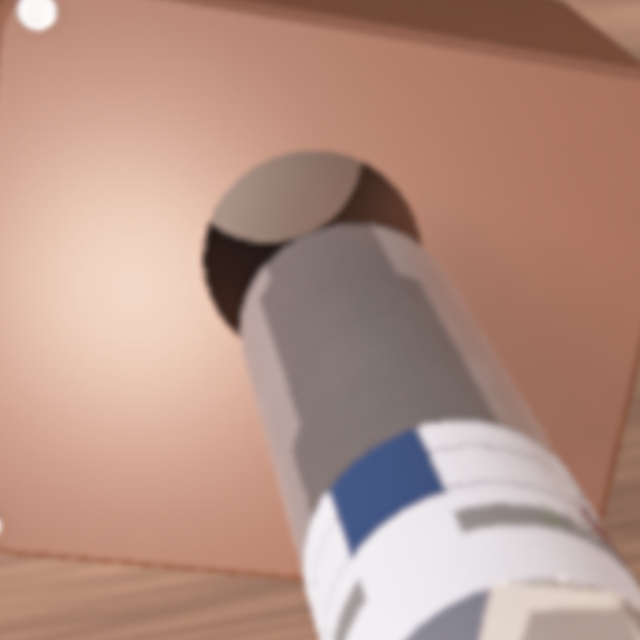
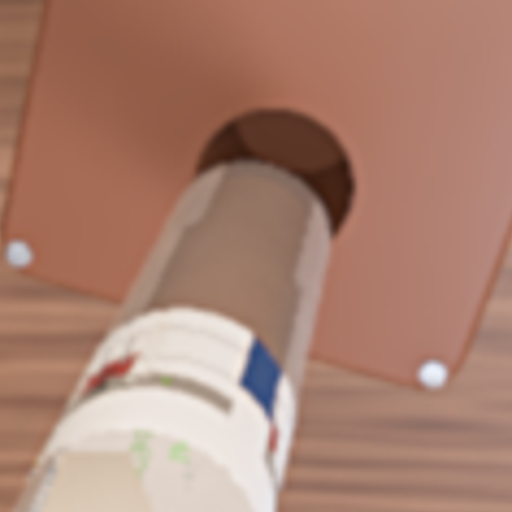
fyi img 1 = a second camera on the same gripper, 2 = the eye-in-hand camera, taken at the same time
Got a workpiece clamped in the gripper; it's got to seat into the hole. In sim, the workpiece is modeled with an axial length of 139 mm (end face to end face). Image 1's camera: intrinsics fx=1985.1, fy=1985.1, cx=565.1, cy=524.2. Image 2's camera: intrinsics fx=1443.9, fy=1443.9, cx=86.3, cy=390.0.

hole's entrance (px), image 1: (313,259)
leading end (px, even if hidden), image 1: (351,329)
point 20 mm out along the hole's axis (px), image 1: (331,303)
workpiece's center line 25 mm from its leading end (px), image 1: (381,398)
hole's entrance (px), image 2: (273,186)
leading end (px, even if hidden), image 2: (248,239)
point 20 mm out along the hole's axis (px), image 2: (262,219)
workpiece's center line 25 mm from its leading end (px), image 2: (230,290)
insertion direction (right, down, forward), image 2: [0.22, -0.43, 0.88]
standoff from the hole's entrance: 31.0 mm
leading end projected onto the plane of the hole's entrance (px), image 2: (267,186)
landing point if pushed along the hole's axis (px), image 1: (321,259)
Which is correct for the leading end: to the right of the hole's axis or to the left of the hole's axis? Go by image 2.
left
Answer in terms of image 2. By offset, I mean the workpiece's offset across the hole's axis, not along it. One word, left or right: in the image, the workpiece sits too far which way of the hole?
left
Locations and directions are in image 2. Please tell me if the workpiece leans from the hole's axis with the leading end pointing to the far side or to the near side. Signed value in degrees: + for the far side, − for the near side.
0
